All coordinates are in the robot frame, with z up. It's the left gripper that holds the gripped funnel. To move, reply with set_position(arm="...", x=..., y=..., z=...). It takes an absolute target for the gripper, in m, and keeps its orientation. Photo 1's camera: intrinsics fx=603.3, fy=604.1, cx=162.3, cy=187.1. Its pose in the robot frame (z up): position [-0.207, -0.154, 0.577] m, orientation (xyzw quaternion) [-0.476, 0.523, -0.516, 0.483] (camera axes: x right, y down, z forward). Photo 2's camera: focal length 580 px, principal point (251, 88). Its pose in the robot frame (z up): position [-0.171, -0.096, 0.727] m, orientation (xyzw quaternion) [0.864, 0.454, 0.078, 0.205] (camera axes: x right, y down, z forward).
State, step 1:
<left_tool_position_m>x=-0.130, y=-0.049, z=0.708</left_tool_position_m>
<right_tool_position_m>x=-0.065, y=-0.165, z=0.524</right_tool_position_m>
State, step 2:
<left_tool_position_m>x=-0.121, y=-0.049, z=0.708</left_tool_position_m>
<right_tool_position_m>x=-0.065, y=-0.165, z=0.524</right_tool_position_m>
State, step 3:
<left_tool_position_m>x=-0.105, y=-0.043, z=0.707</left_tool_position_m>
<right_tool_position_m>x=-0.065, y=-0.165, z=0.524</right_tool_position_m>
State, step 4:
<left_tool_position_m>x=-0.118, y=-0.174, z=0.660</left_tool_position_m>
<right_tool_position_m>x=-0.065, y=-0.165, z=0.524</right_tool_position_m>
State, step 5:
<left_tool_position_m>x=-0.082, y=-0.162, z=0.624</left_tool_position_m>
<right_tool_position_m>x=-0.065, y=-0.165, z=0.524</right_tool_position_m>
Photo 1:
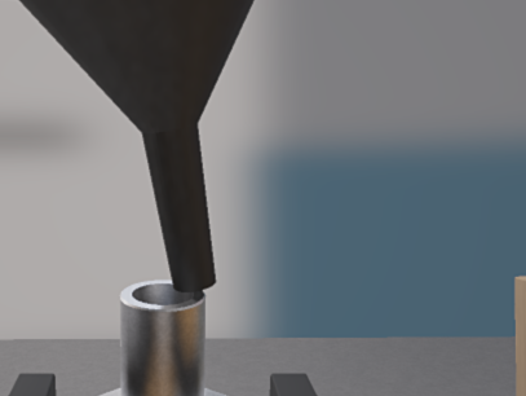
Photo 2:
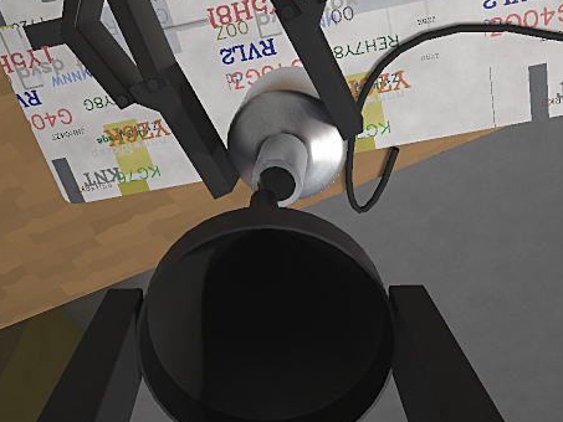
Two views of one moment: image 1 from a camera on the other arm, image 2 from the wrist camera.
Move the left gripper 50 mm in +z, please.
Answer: set_position(arm="left", x=-0.082, y=-0.162, z=0.674)

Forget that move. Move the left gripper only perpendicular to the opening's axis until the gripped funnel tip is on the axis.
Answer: set_position(arm="left", x=-0.085, y=-0.155, z=0.623)
